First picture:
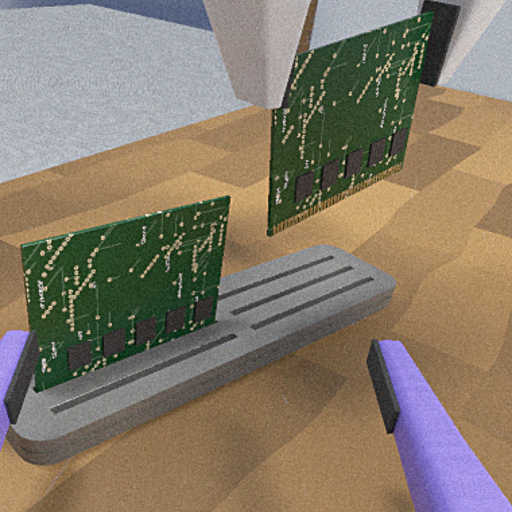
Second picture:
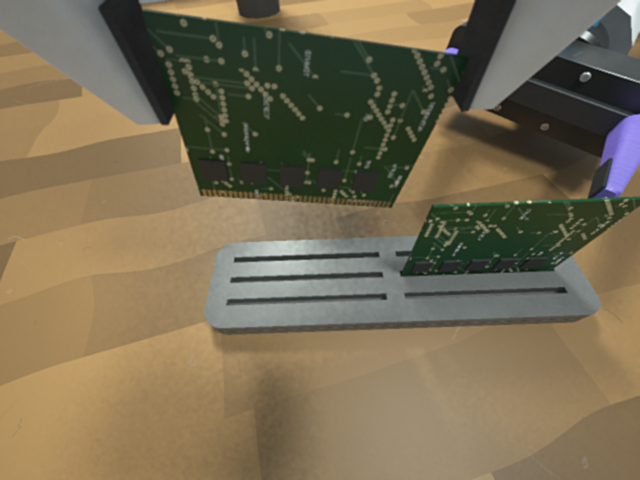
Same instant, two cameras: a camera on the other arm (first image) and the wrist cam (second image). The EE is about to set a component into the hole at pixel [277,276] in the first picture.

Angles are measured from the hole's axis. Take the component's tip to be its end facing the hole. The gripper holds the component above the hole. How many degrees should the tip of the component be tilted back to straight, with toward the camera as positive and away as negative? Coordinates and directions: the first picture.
+7°

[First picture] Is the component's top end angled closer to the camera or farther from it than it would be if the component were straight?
It's angled closer to the camera.

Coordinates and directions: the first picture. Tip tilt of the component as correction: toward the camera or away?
As correction, the tip should be tilted 7° toward the camera.

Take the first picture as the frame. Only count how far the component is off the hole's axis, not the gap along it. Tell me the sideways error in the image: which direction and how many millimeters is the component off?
Right, 19.1 mm

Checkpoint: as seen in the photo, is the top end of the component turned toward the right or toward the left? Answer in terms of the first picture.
left

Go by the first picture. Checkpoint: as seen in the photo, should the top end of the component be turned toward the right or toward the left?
right

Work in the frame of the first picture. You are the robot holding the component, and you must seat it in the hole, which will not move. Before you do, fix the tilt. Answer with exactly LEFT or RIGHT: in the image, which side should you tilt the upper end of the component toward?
RIGHT

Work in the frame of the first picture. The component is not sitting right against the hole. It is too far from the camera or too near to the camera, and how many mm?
Too near to the camera, by 15.0 mm.

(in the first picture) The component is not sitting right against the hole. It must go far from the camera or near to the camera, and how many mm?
Far from the camera, by 15.0 mm.
